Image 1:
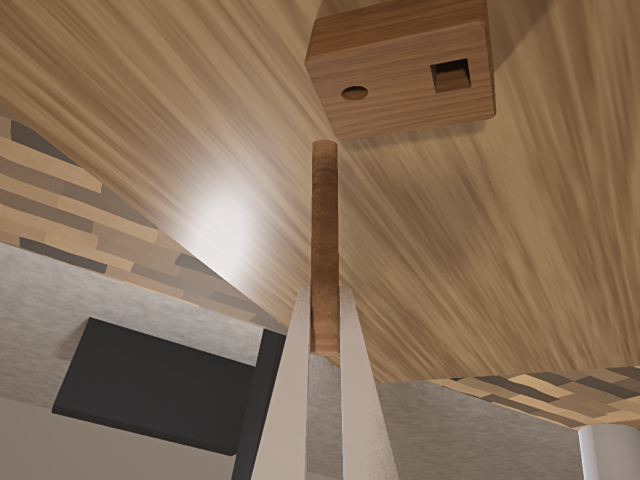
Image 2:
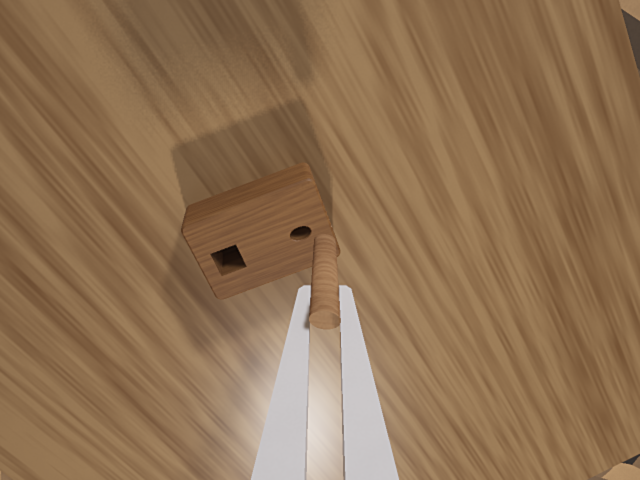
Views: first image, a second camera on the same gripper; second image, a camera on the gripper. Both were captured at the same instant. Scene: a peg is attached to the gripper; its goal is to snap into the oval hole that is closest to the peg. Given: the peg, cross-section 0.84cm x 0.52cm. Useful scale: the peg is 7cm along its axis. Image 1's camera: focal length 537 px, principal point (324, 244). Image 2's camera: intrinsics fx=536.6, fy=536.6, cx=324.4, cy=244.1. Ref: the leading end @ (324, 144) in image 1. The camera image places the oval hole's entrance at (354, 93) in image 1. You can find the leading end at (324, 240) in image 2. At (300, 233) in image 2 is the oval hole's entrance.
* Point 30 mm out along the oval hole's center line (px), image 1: (344, 158)
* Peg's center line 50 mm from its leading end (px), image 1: (324, 285)
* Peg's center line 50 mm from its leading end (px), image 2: (324, 290)
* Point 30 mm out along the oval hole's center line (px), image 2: (308, 267)
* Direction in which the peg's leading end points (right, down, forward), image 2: [0.00, -0.30, 0.95]
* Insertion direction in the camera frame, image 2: [-0.13, -0.44, 0.89]
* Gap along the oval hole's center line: 19.6 mm
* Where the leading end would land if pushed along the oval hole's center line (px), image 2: (318, 220)
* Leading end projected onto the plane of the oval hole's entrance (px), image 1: (332, 104)
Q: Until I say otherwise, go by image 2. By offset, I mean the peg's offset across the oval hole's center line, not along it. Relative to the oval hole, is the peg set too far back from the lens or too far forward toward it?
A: Too far forward toward the lens, 3.8 mm.
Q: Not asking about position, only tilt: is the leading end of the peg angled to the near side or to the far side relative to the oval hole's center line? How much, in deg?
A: Far side, 10°
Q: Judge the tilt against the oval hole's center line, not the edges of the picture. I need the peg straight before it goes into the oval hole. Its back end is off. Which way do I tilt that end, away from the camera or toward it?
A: Away from the camera.
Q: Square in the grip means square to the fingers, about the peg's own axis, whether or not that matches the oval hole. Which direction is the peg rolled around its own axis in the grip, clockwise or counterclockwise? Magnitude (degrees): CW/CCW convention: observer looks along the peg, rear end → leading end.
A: Clockwise, 7°
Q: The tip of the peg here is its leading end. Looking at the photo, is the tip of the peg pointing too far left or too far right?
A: It's pointing too far right.
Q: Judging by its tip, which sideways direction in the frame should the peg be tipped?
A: Left
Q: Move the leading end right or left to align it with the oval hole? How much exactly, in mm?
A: Left, 8.8 mm
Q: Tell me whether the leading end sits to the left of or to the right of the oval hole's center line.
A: Right
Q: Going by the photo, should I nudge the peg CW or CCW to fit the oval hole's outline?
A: Nudge it 27° CCW.
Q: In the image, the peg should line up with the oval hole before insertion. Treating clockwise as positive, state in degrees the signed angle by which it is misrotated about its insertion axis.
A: +27°
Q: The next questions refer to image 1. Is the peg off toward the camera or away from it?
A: away
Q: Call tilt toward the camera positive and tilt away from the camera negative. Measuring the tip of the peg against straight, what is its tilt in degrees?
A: +8°
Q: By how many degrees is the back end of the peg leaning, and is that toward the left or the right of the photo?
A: 8°, toward the right.
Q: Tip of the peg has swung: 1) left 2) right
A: 1
